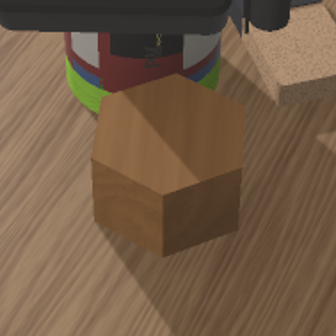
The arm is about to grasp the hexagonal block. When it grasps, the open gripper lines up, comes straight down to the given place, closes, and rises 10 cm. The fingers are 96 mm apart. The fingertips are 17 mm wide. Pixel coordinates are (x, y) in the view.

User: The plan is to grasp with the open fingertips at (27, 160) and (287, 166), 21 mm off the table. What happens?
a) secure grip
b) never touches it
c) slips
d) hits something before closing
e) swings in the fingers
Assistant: a
